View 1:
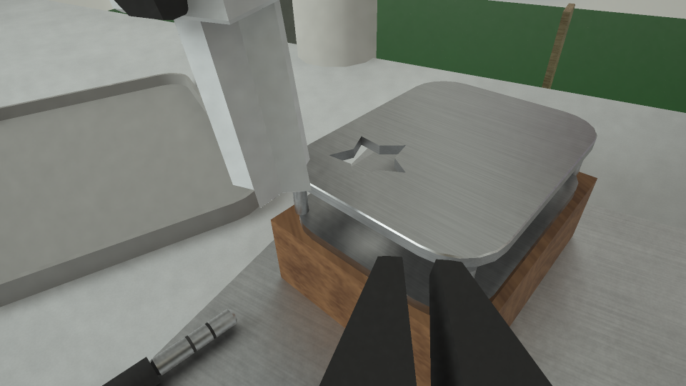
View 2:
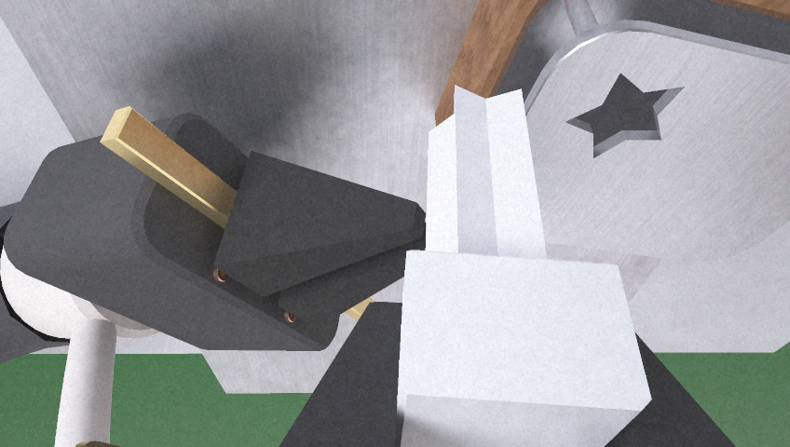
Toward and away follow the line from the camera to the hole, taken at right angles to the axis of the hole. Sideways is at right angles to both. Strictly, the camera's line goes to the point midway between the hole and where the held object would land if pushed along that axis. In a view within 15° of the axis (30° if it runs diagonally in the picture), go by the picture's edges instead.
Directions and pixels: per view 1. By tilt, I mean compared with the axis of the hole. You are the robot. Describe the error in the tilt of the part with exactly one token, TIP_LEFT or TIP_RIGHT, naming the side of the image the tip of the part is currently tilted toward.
TIP_RIGHT
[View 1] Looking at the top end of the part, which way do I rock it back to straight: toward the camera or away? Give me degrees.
Away from the camera, 3°
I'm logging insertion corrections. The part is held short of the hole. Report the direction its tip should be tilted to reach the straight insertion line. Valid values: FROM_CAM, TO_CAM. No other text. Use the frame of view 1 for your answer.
TO_CAM
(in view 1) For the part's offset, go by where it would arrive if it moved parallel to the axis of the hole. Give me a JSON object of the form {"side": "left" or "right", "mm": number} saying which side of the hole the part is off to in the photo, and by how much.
{"side": "left", "mm": 28}
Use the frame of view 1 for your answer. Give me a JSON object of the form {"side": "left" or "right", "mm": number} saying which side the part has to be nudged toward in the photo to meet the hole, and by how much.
{"side": "right", "mm": 28}
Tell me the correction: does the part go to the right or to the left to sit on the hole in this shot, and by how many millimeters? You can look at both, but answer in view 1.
To the right, 28 millimeters
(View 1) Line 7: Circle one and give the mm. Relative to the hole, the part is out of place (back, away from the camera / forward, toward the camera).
Forward, toward the camera, 26 mm
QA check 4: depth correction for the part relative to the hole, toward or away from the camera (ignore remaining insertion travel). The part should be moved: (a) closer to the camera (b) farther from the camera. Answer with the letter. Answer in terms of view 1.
b
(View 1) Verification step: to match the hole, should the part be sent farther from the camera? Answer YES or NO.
YES
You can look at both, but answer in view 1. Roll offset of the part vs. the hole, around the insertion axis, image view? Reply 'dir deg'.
ccw 12
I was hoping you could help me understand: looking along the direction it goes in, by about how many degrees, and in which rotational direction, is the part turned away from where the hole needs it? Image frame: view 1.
12° counterclockwise
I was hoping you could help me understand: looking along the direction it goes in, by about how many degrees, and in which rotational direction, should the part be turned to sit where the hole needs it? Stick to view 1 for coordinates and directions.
12° clockwise
